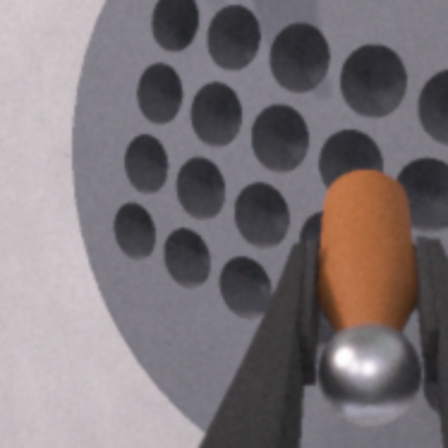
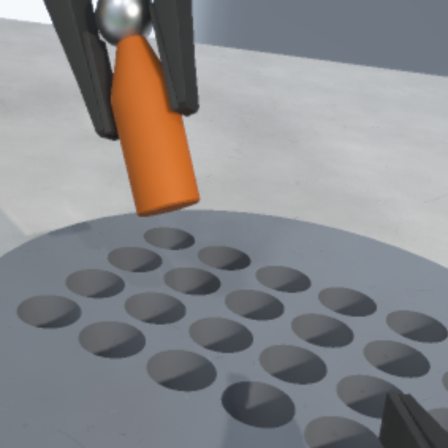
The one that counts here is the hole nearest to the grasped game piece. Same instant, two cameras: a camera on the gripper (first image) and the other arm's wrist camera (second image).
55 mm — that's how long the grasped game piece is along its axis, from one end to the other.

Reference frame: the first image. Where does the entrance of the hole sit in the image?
(428, 195)
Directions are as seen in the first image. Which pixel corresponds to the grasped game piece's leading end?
(366, 206)
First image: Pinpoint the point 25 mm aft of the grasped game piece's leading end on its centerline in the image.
(367, 282)
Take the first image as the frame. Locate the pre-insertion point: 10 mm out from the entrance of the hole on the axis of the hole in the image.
(411, 201)
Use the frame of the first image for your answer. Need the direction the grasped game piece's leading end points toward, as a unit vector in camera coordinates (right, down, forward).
[-0.01, -0.51, 0.86]
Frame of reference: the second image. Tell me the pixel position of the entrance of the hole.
(155, 307)
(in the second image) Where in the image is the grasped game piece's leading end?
(169, 209)
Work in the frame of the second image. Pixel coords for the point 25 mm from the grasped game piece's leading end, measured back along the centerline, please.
(146, 108)
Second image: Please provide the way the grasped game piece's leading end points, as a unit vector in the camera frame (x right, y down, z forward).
[0.23, 0.96, 0.14]
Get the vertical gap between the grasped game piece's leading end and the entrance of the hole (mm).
30
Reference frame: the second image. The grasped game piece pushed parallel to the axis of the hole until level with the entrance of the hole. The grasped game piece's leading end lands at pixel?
(157, 311)
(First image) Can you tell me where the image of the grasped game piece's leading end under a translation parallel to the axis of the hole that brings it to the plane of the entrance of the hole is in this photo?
(424, 188)
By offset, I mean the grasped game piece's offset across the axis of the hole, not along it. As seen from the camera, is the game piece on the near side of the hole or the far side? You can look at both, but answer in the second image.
near
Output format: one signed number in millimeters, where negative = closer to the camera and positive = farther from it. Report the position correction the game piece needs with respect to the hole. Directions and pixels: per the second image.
2
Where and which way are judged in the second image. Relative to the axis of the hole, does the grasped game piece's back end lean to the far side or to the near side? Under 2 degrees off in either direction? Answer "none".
far side
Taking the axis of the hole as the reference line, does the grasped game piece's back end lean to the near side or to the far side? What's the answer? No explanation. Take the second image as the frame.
far side
